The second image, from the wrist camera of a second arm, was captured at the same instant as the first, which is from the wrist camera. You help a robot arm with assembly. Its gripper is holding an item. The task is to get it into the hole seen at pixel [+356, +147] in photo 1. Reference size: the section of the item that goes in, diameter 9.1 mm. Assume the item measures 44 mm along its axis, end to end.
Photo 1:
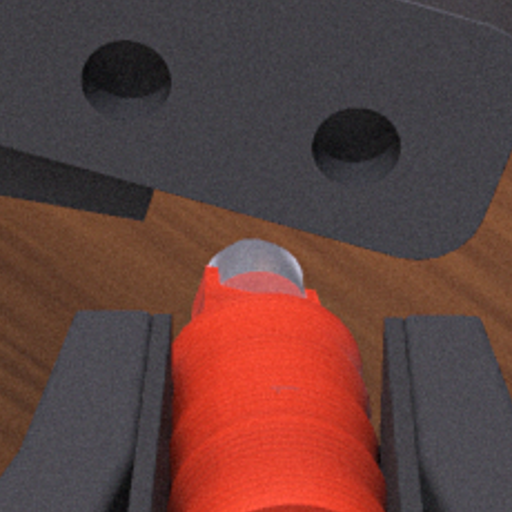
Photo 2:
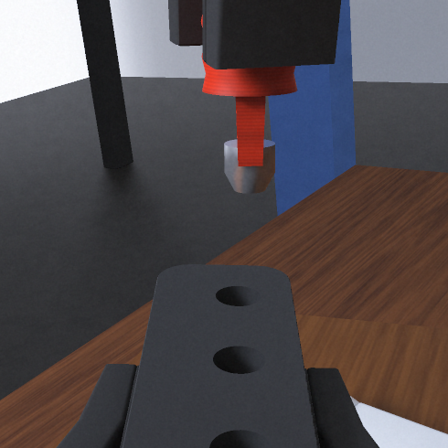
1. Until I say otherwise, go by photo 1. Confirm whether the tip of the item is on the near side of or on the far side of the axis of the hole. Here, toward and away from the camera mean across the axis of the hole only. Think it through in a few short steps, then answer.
Photo 1: tip at (250, 265), hole at (356, 147)
Photo 2: tip at (249, 189), hole at (238, 295)
Let g be the gap along the axis, d the offset away from photo 1's camera, and s the offset to the right in photo 1
s ≈ -10.5 mm
In photo 1 it looks 10.1 mm out along the axis: 0.47 g + 0.88 d + 0.05 s = 10.1
In photo 2 it looks 19.3 mm out along the axis: 0.89 g + 0.15 d + 0.42 s = 19.3
Solving: g = 27.0 mm, d = -2.4 mm
Answer: near side
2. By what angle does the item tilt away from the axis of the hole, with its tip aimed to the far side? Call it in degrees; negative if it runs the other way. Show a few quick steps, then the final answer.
Tip at (250, 265)
30 mm back along its center line: (273, 470)
If it were straight, that would be at (242, 472)
The difference has a component of 1.2 px to the near side
At about 10.75 px/mm, that's 1.2 / 10.75 = 0.1 mm
Its rear end leans asin(0.1 / 30) = 0° that way
Answer: 0
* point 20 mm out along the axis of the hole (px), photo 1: (363, 246)
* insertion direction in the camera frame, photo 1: [0.02, -0.39, 0.92]
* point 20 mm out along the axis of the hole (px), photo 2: (240, 205)
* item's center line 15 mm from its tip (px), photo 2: (249, 106)
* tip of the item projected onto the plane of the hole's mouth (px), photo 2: (245, 320)
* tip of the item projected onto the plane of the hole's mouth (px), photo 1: (255, 130)
